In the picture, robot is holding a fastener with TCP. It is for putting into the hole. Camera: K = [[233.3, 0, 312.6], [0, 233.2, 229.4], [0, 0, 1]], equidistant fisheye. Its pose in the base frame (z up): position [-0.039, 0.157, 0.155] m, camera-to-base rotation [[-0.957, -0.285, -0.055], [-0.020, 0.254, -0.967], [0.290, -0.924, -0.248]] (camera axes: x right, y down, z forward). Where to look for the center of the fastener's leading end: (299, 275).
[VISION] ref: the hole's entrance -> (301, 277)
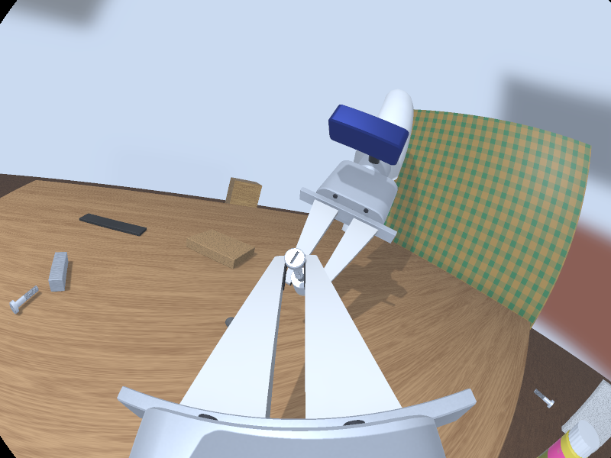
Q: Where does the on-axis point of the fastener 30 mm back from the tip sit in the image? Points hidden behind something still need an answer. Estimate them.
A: (295, 262)
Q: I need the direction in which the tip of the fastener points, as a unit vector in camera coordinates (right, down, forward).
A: [0.01, 0.43, 0.90]
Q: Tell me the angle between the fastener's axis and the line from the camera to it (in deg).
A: 15°
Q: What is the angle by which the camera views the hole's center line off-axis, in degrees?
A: 14°
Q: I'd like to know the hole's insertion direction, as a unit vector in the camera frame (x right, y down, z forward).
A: [0.01, 0.43, 0.90]
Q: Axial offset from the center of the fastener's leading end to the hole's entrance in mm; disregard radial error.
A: Unclear from nearly end-on: probably 0 to 14 mm. A look from the side would settle it.
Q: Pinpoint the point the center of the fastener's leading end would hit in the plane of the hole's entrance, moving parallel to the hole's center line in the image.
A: (300, 279)
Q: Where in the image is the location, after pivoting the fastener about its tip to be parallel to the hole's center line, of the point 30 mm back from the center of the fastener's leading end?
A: (295, 262)
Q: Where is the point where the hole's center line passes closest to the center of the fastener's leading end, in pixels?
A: (300, 273)
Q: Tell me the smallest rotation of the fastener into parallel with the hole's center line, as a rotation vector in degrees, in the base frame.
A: [0, 0, 0]
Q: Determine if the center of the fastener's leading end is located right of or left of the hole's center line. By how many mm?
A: Left, 1 mm
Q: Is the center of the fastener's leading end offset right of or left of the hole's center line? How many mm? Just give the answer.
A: Left, 1 mm
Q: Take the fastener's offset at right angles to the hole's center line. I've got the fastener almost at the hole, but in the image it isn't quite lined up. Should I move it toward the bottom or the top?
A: top
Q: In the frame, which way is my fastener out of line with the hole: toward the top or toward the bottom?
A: bottom
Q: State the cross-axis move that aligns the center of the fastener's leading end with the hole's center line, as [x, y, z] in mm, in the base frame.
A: [-0.6, -0.9, 1.3]
